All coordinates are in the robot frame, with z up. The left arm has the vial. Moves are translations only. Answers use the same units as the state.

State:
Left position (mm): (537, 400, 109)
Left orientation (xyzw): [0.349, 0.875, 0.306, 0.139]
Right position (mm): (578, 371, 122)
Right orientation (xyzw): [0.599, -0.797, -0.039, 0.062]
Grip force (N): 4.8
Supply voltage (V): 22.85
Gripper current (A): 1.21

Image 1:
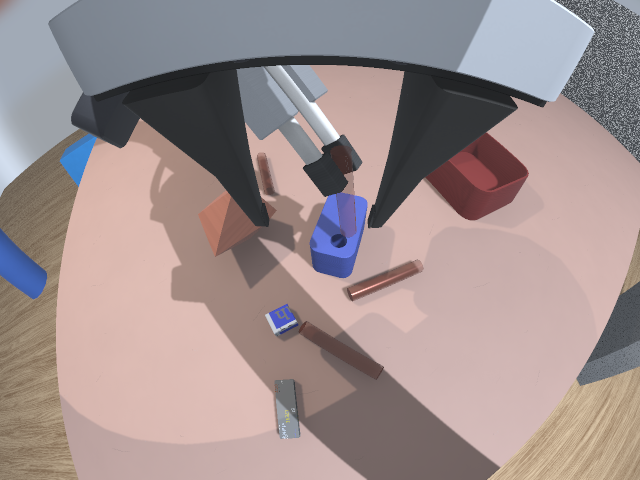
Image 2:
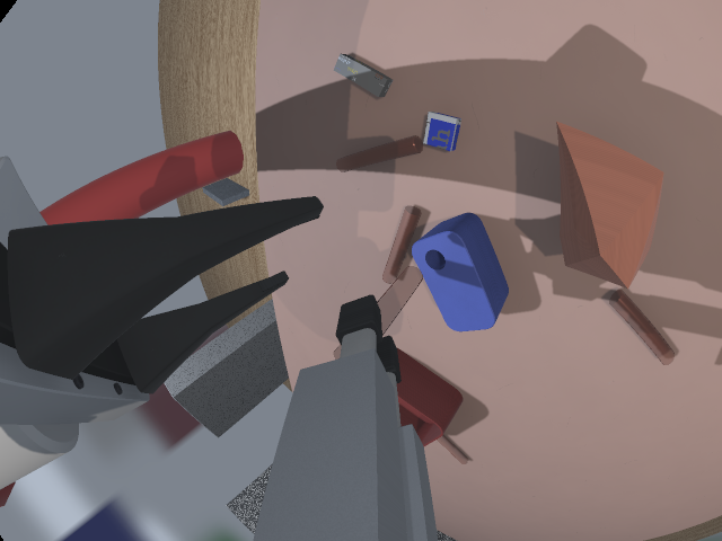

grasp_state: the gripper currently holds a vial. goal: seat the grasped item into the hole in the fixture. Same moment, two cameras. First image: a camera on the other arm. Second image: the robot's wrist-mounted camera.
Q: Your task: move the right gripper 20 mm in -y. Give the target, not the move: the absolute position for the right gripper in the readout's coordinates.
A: (578, 351, 122)

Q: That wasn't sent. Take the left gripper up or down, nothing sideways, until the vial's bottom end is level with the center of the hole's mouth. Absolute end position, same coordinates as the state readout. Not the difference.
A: (537, 400, 93)
